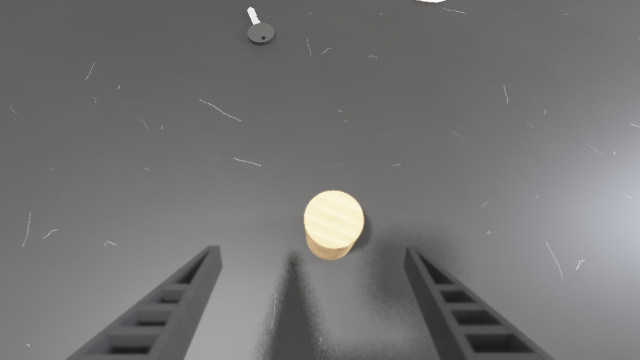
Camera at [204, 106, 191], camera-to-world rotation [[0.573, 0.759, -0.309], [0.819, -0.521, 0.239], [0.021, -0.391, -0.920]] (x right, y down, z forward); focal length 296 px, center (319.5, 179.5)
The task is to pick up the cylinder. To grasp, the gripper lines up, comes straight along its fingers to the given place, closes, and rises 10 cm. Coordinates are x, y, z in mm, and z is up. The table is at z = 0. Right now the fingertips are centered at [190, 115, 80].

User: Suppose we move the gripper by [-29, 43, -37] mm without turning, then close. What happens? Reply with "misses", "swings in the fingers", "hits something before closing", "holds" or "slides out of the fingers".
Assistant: misses
